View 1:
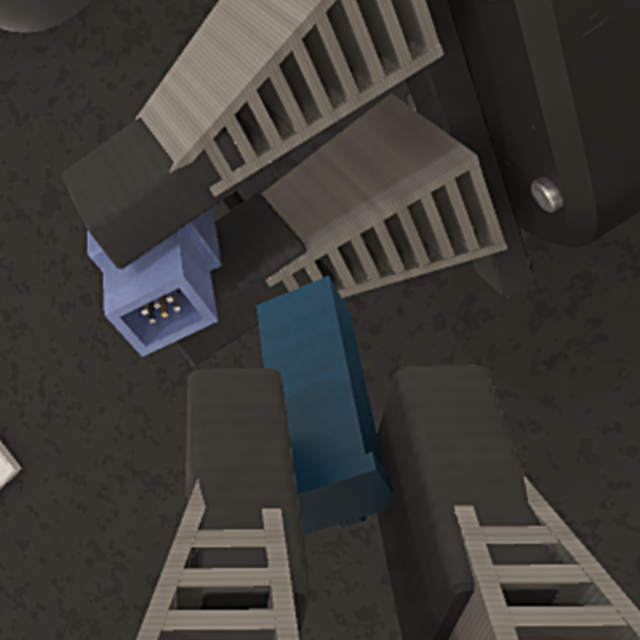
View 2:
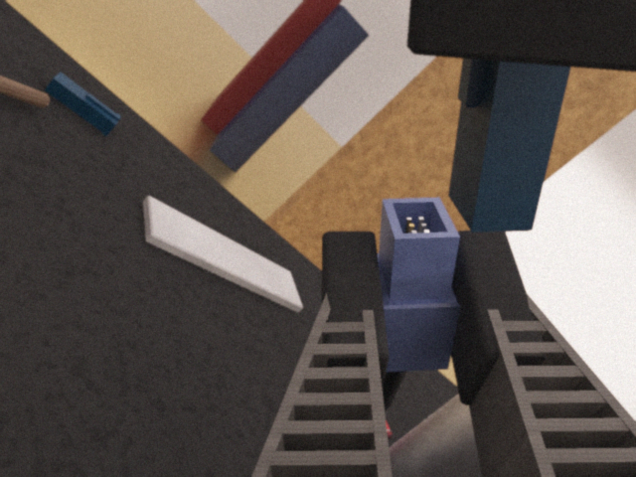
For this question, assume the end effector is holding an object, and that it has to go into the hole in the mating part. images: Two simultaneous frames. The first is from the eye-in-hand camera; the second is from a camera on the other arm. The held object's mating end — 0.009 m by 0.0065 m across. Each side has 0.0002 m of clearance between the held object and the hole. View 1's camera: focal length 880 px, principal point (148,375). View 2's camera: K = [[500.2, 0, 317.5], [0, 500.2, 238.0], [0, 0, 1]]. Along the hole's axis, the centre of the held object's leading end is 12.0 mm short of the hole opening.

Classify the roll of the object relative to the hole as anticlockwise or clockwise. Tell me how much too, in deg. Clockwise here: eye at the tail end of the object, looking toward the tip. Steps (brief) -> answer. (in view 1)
Across its tip, its midline runs from (268,320) to (339,291)
Matched to the hole, that would run from (268,320) to (339,291)
So it's rolled about 0°
So: 0°

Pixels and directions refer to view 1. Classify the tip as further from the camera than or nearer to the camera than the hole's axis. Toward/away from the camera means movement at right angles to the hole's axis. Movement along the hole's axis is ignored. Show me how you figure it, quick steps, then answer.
View 1: tip at (303,306), hole at (161,318)
View 2: tip at (487,214), hole at (418,216)
Let g be the gap along the axis, d the offset away from view 1's camera, and s the offset to the right in view 1
s ≈ 17.7 mm
In view 1 it looks 0.4 mm out along the axis: 0.69 g + 0.72 d - 0.08 s = 0.4
In view 2 it looks 7.5 mm across the axis (right is positive): -1.0 d - 0.08 s = 7.5
Solving: g = 11.9 mm, d = -8.9 mm
So: Nearer

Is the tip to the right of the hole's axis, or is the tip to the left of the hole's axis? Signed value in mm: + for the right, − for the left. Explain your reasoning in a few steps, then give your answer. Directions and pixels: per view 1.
Tip at (303,306), hole at (161,318)
Gap along the axis ≈ 12.0 mm
Pushed straight in, it lands at (285,242)
Its miss has a component of 135.3 px to the right
Scale that way ≈ 7.66 px/mm
Offset = 135.3 / 7.66 = 17.7 mm
So: +17.7

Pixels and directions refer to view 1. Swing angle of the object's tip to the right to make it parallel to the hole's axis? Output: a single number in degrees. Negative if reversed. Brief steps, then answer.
Tip at (303,306)
20 mm back along its center line: (326,443)
If it were straight, that would be at (338,439)
The difference has a component of 12.5 px to the left
At about 9.94 px/mm, that's 12.5 / 9.94 = 1.3 mm
Its tail end leans asin(1.3 / 20) = 4° that way, so its tip points to the right
So: -4

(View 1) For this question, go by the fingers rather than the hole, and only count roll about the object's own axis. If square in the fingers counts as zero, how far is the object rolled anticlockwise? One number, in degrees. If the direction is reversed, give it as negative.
+30
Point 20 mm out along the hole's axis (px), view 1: (173,432)
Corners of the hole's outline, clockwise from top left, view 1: (119,317), (179,287), (204,319), (145,346)
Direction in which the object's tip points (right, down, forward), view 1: [0.00, -0.75, 0.66]
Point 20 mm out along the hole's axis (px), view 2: (433,90)
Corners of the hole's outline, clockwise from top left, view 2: (392,203), (433,201), (448,231), (402,233)
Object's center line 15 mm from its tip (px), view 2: (511,77)
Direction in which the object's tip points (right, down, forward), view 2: [0.00, 0.87, 0.49]
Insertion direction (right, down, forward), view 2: [0.01, 0.84, 0.55]
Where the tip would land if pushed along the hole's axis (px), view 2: (470,296)
